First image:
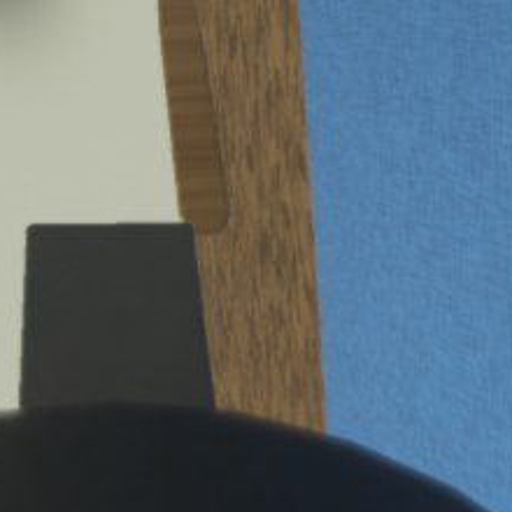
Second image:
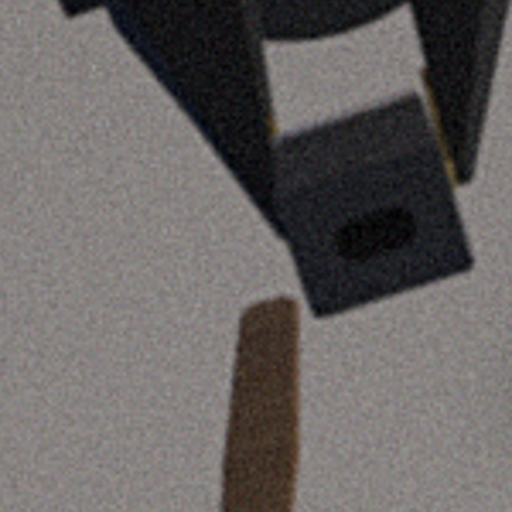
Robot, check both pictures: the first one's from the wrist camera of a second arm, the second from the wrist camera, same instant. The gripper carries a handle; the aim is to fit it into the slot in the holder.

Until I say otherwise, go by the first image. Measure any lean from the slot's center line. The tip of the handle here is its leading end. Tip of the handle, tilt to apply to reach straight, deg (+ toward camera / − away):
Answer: 2°
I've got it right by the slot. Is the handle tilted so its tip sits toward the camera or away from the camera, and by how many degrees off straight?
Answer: Tip away from the camera, 2°
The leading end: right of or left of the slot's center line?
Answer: Right
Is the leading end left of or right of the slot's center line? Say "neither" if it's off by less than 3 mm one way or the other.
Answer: Right
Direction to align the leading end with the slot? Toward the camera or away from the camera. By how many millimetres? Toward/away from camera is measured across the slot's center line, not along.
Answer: Toward, 3.2 mm
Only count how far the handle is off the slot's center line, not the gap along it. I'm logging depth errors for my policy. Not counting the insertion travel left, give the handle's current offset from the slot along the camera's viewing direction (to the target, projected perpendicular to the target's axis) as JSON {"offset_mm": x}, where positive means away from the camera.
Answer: {"offset_mm": 3.2}
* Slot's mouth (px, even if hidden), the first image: (108, 271)
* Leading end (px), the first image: (206, 231)
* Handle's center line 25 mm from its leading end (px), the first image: (193, 136)
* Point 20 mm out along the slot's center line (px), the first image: (105, 189)
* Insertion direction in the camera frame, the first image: [0.03, 0.71, -0.70]
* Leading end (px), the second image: (270, 304)
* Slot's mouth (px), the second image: (375, 235)
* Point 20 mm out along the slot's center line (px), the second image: (382, 277)
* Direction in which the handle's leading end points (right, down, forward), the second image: [0.01, -0.39, 0.92]
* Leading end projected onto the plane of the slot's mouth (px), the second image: (271, 281)
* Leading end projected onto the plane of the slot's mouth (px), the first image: (213, 278)
